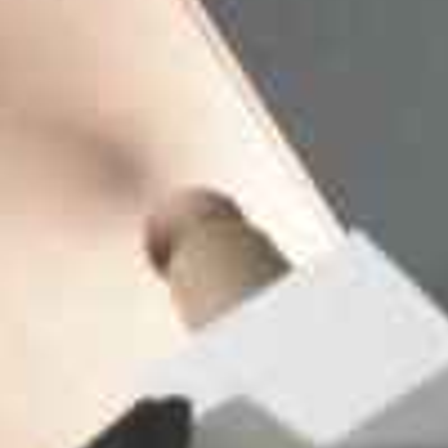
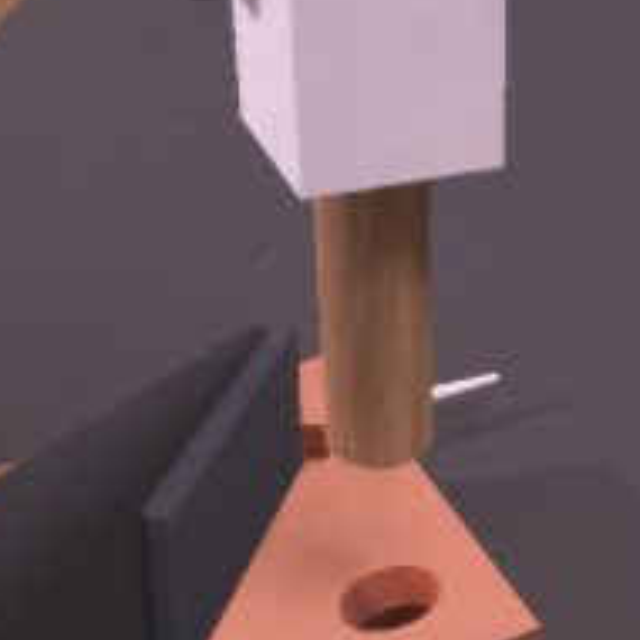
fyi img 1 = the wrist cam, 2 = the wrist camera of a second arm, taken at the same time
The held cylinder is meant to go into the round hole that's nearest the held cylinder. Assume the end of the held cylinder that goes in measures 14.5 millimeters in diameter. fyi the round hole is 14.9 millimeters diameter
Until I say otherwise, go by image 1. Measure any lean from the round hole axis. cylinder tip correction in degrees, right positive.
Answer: 10
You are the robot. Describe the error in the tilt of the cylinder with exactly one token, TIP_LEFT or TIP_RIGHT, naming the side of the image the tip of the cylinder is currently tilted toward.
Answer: TIP_LEFT
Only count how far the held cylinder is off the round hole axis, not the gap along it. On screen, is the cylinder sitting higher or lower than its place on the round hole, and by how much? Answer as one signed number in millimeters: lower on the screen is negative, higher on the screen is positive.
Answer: +2 mm
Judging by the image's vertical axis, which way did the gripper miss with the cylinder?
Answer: Up
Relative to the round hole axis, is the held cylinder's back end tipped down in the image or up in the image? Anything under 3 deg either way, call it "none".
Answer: none
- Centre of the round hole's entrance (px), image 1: (197, 239)
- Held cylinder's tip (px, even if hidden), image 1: (224, 273)
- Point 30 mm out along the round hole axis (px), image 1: (197, 306)
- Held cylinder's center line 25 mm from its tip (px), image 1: (268, 337)
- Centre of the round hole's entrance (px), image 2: (389, 598)
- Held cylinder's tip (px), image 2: (380, 444)
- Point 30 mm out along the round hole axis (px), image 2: (344, 423)
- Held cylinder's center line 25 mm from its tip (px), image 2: (375, 285)
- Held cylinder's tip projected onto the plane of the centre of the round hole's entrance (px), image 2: (415, 585)
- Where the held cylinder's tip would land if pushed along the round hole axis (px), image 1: (222, 222)
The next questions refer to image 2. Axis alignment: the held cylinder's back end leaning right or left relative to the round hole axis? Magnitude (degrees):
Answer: 10 deg right
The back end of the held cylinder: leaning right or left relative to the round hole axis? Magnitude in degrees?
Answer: 10 deg right
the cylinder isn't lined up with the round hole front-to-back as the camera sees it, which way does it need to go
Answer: forward, toward the camera
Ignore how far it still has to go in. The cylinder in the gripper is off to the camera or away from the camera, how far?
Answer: Away from the camera, 1 mm.
